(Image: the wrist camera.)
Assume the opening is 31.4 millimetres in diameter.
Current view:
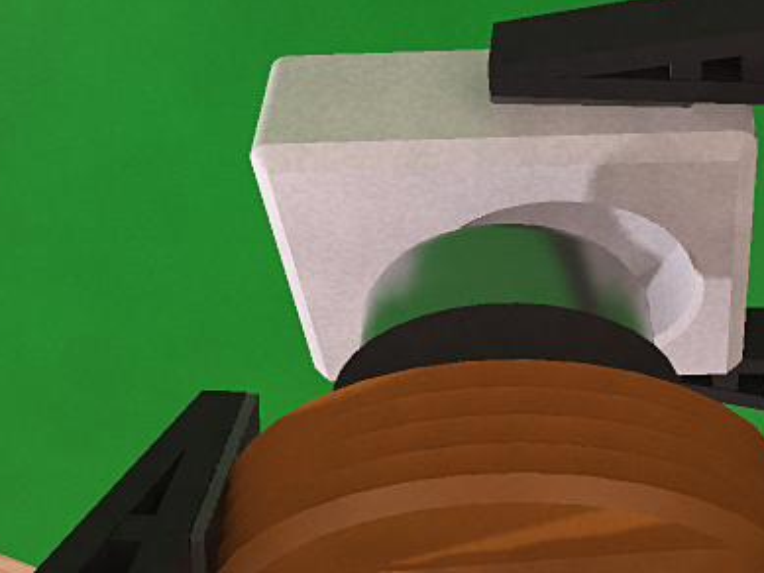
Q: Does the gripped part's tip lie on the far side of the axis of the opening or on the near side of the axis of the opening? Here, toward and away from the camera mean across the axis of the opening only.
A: near side
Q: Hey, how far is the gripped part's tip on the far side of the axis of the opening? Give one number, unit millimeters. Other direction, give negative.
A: -11.9
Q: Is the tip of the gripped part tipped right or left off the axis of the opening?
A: left
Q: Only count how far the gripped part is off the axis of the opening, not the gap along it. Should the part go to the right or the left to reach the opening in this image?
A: The right
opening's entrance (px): (562,292)
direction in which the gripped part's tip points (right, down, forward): [-0.02, -0.66, 0.75]
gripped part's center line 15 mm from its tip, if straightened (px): (500,438)
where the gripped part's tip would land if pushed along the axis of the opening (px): (509,227)
